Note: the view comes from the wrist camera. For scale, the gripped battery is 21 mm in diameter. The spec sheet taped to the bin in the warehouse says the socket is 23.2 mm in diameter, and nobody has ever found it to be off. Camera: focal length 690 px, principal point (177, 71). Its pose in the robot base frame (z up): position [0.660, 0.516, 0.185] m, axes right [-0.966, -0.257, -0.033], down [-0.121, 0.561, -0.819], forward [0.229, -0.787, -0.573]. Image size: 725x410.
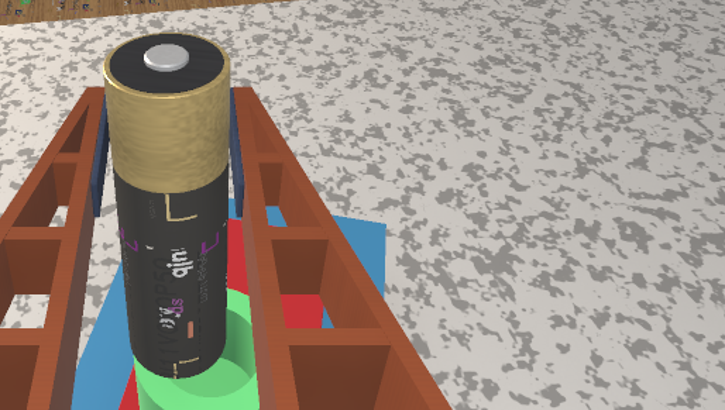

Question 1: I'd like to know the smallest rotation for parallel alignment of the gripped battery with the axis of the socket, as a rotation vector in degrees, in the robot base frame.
[-3, 0, 0]
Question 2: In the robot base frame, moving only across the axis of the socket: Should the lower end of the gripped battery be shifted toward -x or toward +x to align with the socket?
-x
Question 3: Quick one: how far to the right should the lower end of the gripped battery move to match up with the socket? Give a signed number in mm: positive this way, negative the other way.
+7.0
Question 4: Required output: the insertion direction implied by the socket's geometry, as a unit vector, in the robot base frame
[0.00, 0.00, -1.00]
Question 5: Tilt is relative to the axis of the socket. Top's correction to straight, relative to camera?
3° toward the camera.
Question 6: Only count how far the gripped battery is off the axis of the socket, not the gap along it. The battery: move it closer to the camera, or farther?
Farther
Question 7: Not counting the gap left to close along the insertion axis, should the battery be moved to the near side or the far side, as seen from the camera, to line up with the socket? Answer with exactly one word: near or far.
far
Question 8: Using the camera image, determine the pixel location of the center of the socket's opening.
(209, 348)
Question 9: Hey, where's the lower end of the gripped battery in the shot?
(177, 336)
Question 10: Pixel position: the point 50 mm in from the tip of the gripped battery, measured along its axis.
(170, 156)
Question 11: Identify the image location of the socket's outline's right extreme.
(260, 347)
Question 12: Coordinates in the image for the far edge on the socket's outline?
(207, 305)
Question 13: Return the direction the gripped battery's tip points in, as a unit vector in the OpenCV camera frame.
[0.03, 0.85, 0.53]
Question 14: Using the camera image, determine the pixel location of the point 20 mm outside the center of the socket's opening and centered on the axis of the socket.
(208, 293)
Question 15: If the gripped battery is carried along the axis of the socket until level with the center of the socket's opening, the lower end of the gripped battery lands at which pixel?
(179, 360)
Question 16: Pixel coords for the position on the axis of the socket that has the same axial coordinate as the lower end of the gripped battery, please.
(209, 324)
